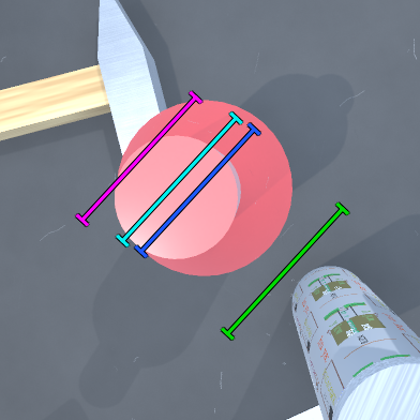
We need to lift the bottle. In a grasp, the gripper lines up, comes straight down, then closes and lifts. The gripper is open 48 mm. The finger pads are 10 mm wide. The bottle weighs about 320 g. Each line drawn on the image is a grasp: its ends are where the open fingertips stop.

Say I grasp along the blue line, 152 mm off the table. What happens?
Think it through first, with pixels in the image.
Open fingertips: (141, 251) and (254, 129)
Way in: clear.
The fingers overlap it by 24 mm from their tips.
Width at the pads: 27 mm
Once gripped, the pads press on it head-on.
Weight: about 320 g
Center of mass: (217, 183), 1 mm horizontally from the middle of where it's gripped
The pads can hold that.
Answer: It's held firmly, and lifts cleanly.
